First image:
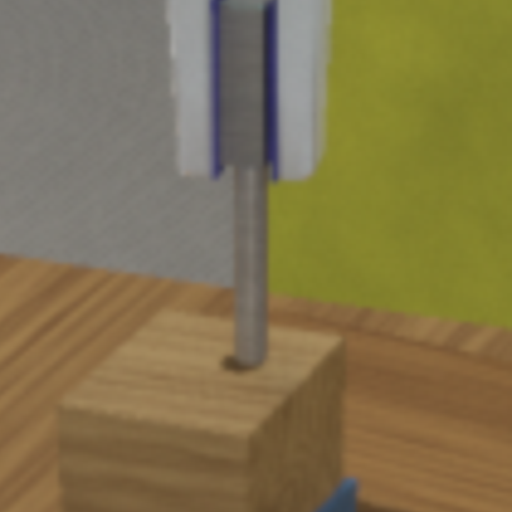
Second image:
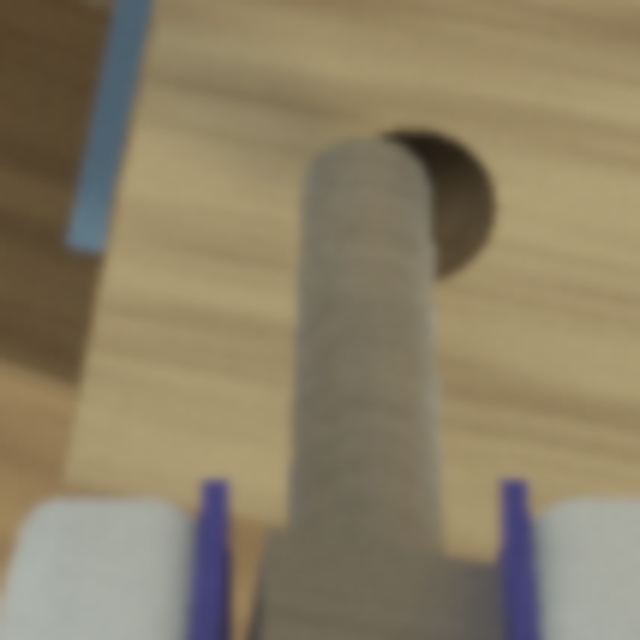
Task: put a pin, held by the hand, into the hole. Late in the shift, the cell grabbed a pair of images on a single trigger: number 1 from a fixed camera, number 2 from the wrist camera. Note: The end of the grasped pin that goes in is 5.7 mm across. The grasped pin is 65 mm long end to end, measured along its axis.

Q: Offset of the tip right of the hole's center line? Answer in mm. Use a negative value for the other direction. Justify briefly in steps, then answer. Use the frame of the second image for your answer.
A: Tip at (365, 191), hole at (412, 207)
Gap along the axis ≈ 1.4 mm
Pushed straight in, it lands at (365, 178)
Its miss has a component of 46.6 px left
Scale that way ≈ 22.29 px/mm
Offset = 46.6 / 22.29 = 2.1 mm
Final answer: -2.1

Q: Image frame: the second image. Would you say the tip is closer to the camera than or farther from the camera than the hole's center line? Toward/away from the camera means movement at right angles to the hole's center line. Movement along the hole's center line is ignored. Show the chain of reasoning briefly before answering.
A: The second image: tip at (365, 191), hole at (412, 207)
The first image: tip at (250, 359), hole at (240, 363)
Let g be the gap along the axis, d the offset away from the second image's camera, and s the offset to the right in the second image
s ≈ -2.1 mm
In the second image it looks -0.8 mm out along the axis: 0.41 g + 0.91 d + 0.02 s = -0.8
In the first image it looks 0.5 mm out along the axis: 0.91 g + 0.4 d + 0.08 s = 0.5
Solving: g = 1.4 mm, d = -1.5 mm
Final answer: Closer

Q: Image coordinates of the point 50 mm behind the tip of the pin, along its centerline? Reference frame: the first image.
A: (250, 85)

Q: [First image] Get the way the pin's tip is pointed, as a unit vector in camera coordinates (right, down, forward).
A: [0.09, 0.84, 0.53]

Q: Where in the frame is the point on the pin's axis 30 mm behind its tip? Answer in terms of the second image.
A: (365, 537)

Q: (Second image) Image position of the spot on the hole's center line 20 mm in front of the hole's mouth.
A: (419, 420)

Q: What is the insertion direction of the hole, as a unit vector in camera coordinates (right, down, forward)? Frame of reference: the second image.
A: [0.00, -0.27, 0.96]

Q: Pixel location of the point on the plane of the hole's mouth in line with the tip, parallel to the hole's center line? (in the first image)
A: (250, 367)

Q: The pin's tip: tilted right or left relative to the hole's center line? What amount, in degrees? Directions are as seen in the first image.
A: 0 deg

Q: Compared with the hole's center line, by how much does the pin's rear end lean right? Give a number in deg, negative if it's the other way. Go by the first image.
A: 0
